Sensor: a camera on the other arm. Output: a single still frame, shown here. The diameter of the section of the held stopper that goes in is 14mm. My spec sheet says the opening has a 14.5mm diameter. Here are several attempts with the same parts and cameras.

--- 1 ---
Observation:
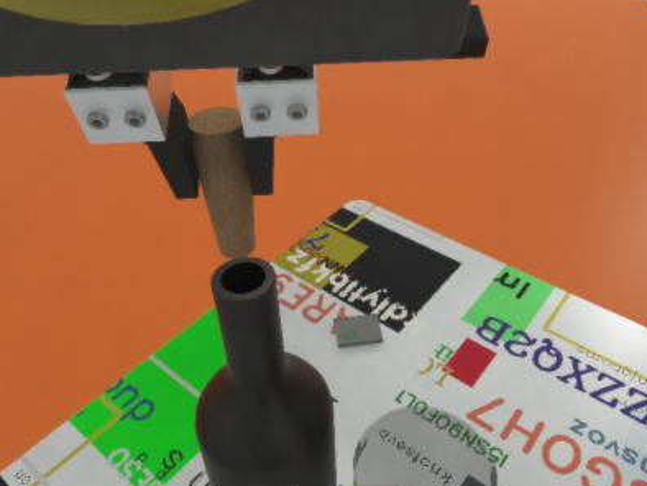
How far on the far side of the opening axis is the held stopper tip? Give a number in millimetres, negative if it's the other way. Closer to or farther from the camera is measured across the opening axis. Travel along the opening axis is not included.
0.1
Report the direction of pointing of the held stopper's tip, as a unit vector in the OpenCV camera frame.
[0.02, 0.79, 0.61]

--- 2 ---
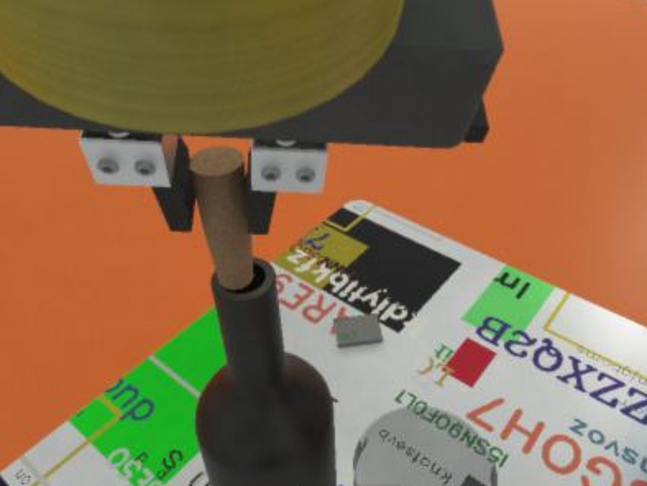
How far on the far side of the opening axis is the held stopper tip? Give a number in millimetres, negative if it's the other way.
-0.8
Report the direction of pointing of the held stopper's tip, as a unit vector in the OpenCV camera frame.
[0.02, 0.79, 0.61]

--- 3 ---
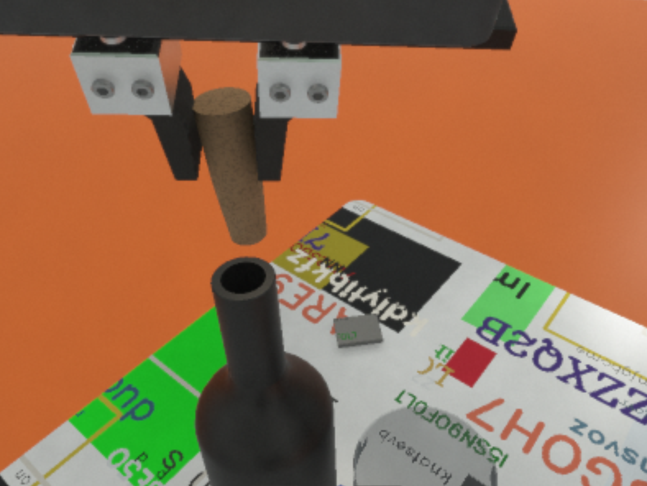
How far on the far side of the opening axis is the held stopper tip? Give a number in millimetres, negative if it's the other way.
-2.5
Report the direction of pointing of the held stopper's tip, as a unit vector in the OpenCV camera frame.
[0.06, 0.79, 0.61]

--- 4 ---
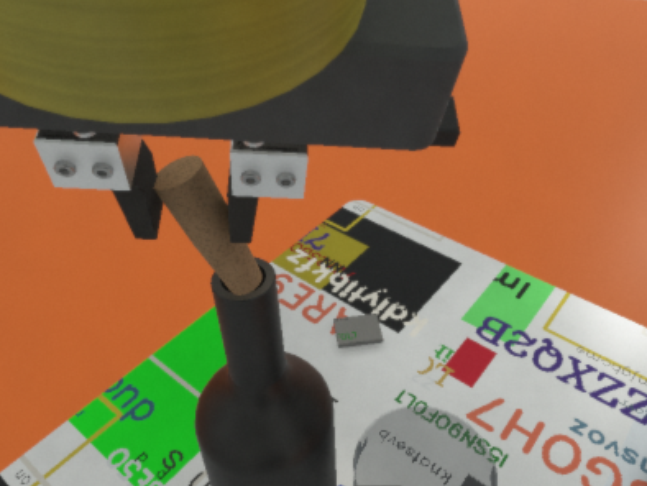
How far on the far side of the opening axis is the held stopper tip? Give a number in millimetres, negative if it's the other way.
-4.2
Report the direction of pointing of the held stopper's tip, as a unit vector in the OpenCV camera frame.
[0.33, 0.74, 0.58]

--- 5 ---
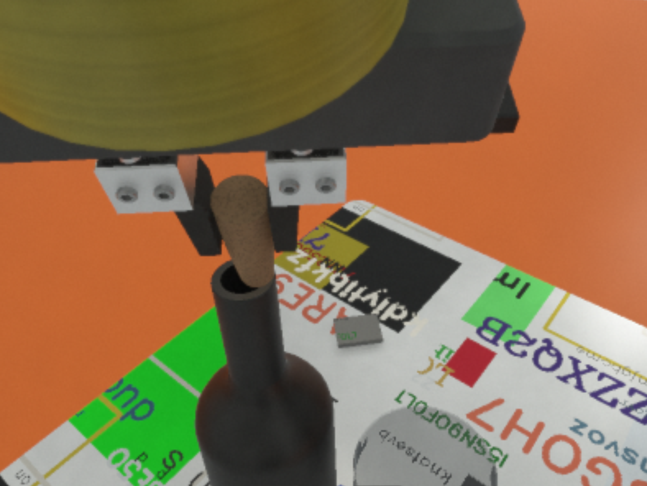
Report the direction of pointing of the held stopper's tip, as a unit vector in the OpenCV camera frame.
[-0.02, 0.51, 0.86]

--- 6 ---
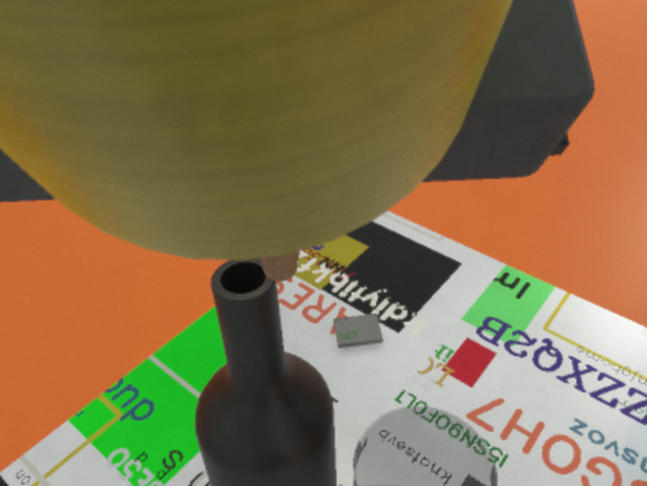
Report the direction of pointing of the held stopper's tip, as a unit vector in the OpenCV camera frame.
[-0.07, 0.59, 0.80]

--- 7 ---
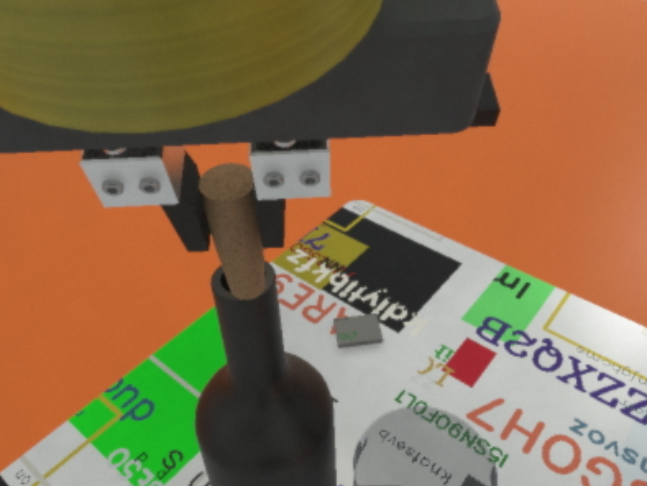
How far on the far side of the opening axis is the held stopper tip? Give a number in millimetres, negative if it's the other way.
-5.0
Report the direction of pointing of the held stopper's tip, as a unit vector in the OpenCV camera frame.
[0.01, 0.71, 0.70]

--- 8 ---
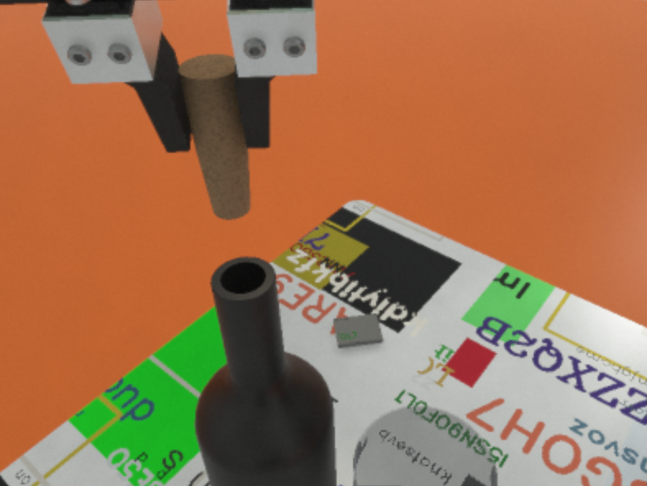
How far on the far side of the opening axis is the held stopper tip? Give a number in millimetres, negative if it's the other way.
0.0
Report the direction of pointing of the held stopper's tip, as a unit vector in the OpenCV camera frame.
[0.02, 0.79, 0.61]
